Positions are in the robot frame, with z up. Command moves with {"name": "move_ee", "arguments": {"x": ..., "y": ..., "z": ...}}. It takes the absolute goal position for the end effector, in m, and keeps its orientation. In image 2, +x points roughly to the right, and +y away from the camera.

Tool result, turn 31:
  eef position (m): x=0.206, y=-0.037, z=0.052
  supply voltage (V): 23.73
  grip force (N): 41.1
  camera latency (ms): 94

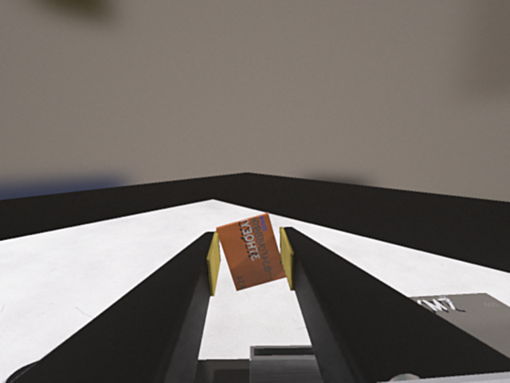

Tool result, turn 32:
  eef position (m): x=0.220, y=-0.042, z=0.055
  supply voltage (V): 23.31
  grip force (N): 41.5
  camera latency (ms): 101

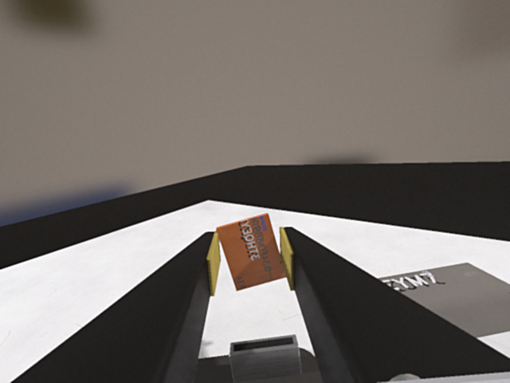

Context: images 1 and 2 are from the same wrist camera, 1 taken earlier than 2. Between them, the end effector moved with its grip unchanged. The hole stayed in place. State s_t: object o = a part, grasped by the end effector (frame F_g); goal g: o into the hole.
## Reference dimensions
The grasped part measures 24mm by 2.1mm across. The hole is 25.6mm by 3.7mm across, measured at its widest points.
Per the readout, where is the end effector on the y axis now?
-0.042 m
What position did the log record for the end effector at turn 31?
x=0.206, y=-0.037, z=0.052
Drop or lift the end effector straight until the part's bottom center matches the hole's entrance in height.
{"name": "move_ee", "arguments": {"x": 0.220, "y": -0.042, "z": 0.036}}
